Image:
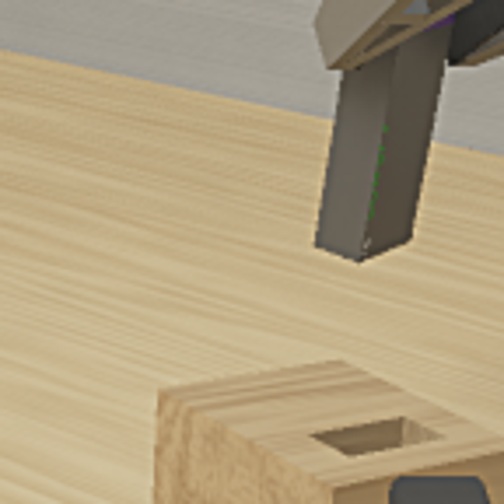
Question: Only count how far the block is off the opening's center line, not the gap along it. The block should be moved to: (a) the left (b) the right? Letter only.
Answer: b

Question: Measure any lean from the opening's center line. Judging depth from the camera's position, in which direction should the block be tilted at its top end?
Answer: Away from the camera's position

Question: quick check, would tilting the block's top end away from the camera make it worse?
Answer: no

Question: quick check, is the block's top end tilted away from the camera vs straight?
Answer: no

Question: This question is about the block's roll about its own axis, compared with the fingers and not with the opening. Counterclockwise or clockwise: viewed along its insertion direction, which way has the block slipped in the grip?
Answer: It has slipped counterclockwise in the grip.

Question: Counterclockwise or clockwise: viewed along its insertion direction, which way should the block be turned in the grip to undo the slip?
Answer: It should be turned clockwise in the grip.

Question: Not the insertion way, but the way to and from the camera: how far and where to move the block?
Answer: 47.0 mm closer to the camera

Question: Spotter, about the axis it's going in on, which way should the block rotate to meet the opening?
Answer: Clockwise

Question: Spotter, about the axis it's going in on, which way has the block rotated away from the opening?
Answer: Counterclockwise

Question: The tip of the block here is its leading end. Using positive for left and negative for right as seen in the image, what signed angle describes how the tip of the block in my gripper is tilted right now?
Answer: 5°
